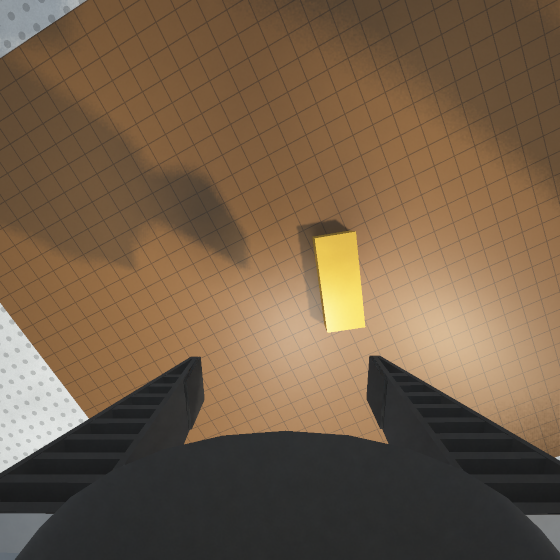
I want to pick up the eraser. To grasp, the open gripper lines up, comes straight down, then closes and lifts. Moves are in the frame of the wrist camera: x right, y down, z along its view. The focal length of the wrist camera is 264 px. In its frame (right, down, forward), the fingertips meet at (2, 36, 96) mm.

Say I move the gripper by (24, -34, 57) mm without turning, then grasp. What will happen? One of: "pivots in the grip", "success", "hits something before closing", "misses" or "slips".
success

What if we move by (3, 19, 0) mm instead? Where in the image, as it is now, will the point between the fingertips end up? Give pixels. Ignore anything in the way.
(292, 431)

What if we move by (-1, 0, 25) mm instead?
(282, 357)

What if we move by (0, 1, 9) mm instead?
(284, 372)

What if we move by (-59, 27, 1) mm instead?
(123, 451)

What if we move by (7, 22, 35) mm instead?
(297, 396)

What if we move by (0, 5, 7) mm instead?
(285, 383)

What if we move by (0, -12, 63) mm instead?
(282, 318)

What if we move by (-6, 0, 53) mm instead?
(272, 343)
